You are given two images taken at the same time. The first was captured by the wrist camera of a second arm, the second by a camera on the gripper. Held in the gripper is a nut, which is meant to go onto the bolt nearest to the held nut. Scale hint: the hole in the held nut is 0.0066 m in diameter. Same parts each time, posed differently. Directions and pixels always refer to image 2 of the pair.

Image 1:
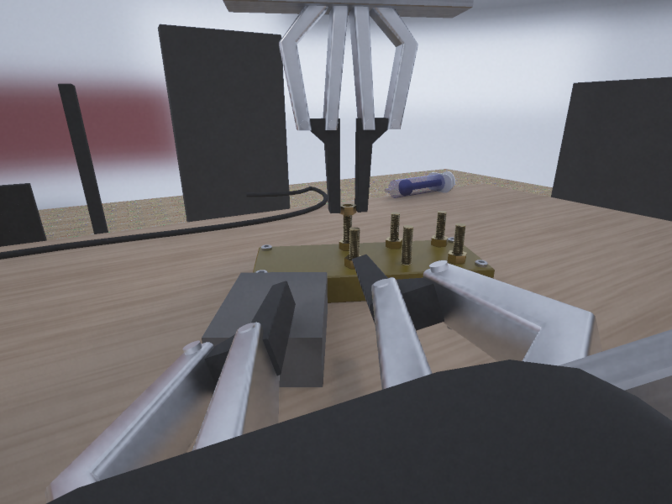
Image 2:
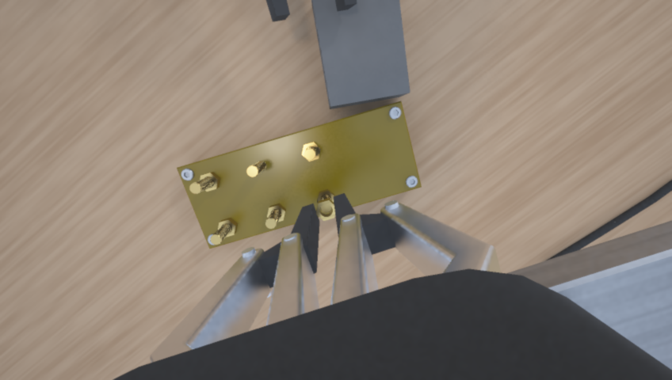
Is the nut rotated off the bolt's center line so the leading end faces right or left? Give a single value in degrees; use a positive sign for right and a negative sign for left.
0.0

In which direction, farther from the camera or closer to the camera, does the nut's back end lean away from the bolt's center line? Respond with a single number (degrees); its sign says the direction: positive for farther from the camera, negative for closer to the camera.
0.0
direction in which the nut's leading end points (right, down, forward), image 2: [-0.04, -0.19, 0.98]
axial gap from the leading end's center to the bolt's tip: 1.0 mm

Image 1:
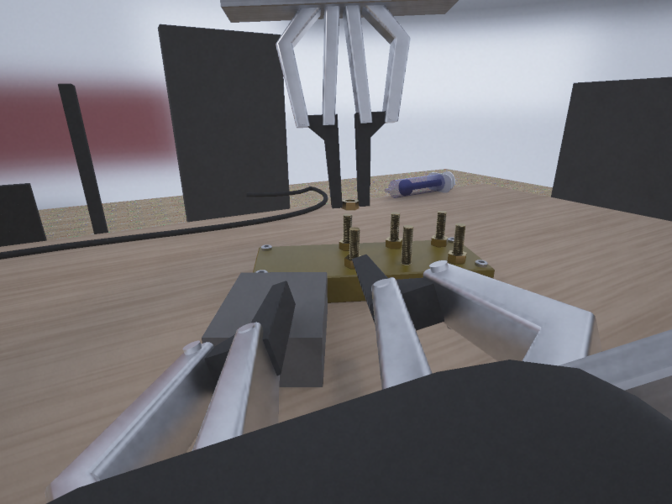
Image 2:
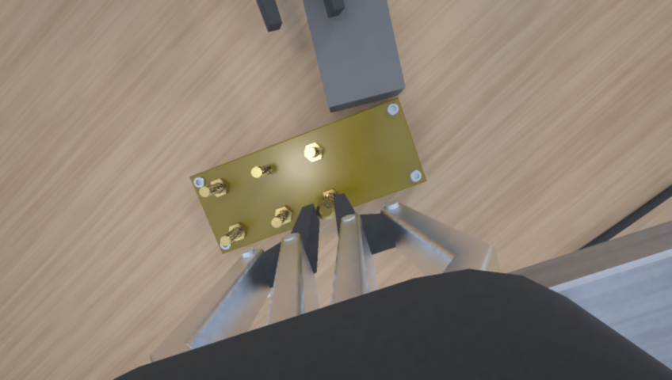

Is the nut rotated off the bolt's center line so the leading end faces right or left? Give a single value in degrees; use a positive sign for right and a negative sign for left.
0.9

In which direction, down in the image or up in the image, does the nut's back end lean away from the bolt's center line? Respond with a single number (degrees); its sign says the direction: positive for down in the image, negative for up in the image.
1.9
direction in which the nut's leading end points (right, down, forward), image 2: [0.05, -0.15, 0.99]
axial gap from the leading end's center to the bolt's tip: 3.5 mm

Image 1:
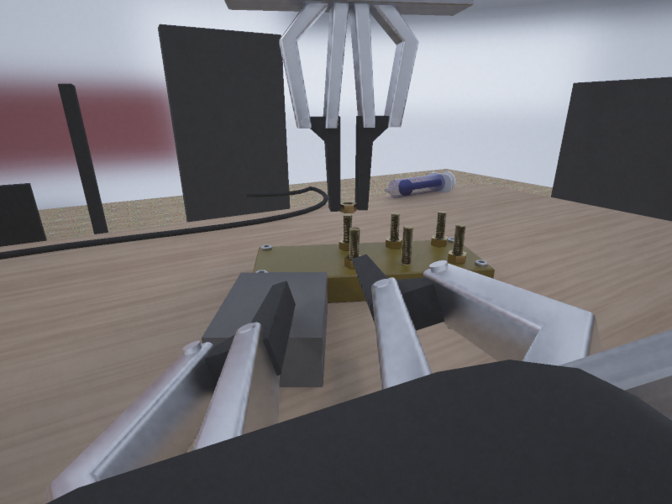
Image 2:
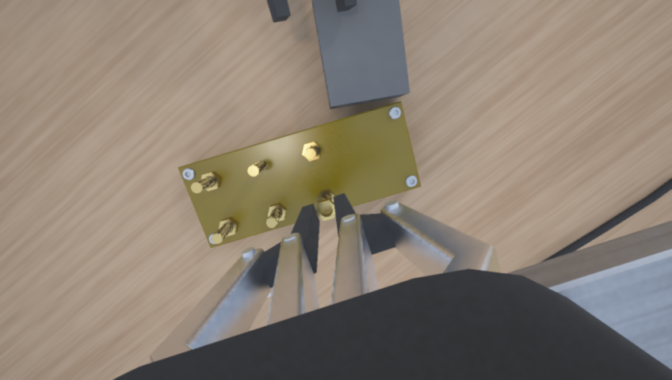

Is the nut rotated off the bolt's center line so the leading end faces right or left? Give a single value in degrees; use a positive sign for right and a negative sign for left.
0.0

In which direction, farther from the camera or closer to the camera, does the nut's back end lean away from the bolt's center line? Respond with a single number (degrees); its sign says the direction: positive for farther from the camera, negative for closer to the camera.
0.0
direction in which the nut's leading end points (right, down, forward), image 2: [-0.04, -0.19, 0.98]
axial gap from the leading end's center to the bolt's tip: 2.1 mm

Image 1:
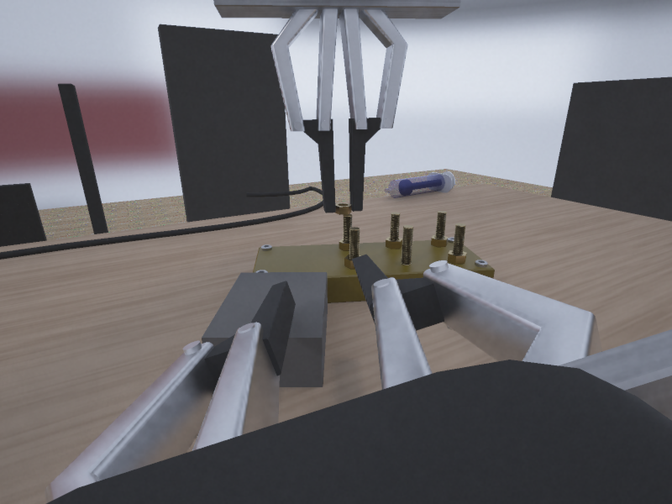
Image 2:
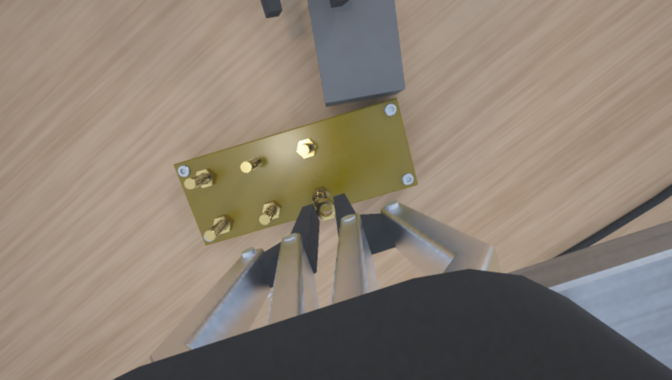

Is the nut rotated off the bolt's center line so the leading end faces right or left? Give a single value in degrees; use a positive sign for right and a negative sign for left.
1.5

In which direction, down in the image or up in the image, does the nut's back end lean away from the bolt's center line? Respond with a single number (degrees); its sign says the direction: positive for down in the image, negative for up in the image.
-0.9
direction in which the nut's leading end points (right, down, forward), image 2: [0.01, -0.17, 0.99]
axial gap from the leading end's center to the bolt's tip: 0.7 mm

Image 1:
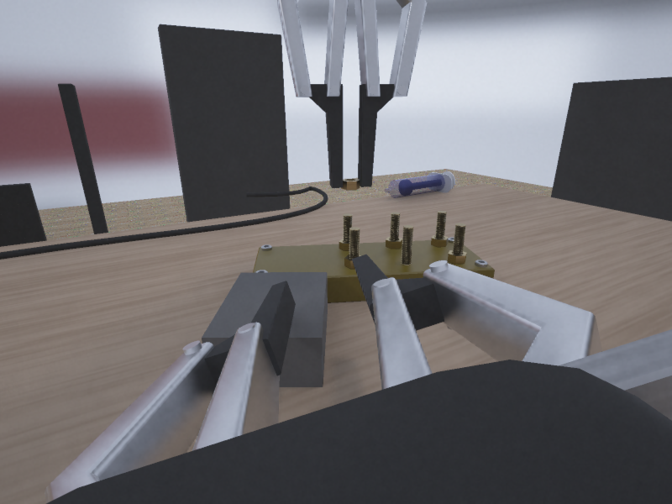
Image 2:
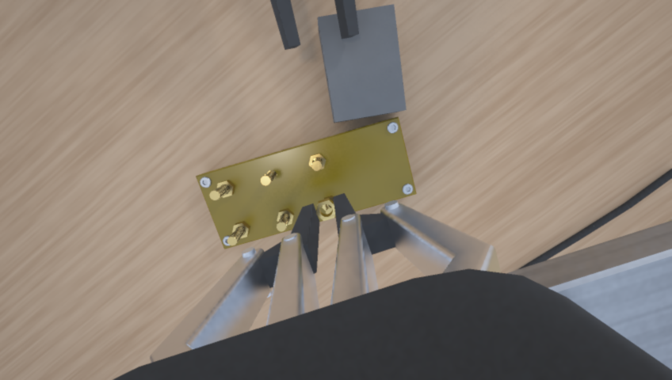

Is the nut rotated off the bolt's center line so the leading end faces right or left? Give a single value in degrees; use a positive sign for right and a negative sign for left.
0.0

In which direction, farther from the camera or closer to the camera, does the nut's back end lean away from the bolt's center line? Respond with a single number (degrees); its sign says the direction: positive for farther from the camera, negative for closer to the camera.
0.0
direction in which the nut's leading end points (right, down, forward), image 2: [-0.04, -0.19, 0.98]
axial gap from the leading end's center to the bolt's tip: 17.9 mm
